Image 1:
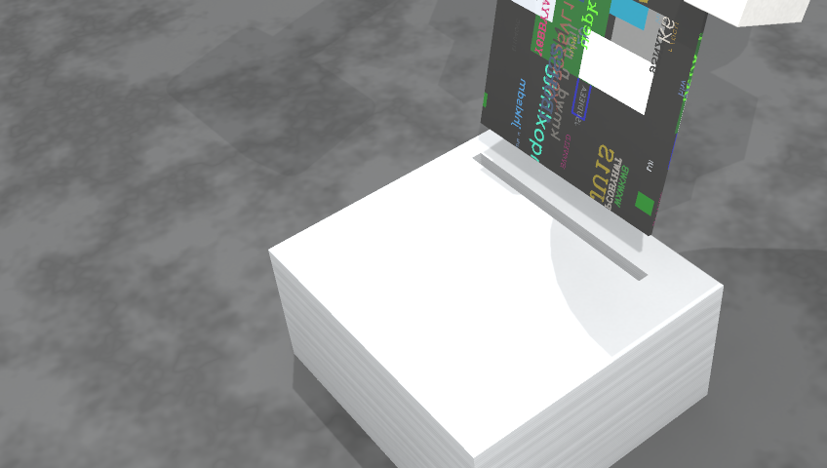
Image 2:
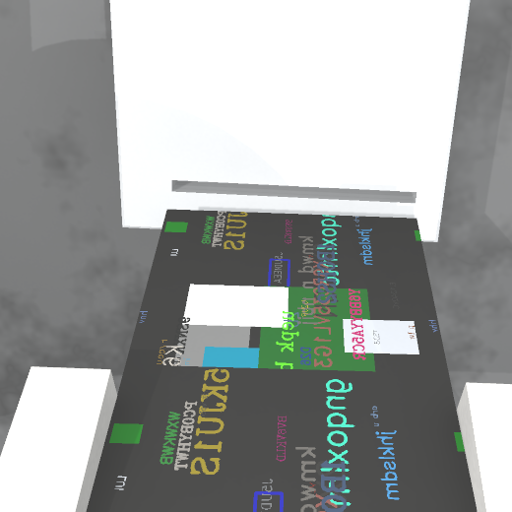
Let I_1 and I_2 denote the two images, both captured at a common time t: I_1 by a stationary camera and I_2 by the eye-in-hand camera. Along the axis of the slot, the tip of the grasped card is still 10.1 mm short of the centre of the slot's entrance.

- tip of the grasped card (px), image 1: [559, 175]
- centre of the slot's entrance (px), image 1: [553, 212]
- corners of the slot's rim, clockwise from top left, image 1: [471, 157], [480, 152], [648, 274], [638, 281]
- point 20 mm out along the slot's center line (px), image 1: [553, 142]
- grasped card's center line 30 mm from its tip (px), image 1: [583, 50]
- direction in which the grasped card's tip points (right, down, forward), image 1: [-0.09, 0.82, 0.56]
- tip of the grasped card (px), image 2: [292, 214]
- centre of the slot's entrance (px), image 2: [294, 191]
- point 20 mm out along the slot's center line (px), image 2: [292, 226]
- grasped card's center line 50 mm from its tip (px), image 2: [287, 394]
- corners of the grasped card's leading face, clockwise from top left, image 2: [173, 208], [410, 217], [409, 220], [173, 212]
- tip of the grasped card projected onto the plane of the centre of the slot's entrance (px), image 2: [293, 198]
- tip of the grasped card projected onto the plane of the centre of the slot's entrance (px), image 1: [559, 209]

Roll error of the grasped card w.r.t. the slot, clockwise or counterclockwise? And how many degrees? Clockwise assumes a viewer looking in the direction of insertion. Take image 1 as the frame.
0°

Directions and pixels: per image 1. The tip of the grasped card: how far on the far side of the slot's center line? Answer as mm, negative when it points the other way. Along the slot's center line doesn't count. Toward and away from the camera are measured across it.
0.9

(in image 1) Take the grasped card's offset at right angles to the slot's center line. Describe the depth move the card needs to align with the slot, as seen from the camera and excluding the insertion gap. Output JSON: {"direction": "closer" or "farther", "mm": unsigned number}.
{"direction": "closer", "mm": 0.9}

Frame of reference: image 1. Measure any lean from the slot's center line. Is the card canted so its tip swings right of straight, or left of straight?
Left

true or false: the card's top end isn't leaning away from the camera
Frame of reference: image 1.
false

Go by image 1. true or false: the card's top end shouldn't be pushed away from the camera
true

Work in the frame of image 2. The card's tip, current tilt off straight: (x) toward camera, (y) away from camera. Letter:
x
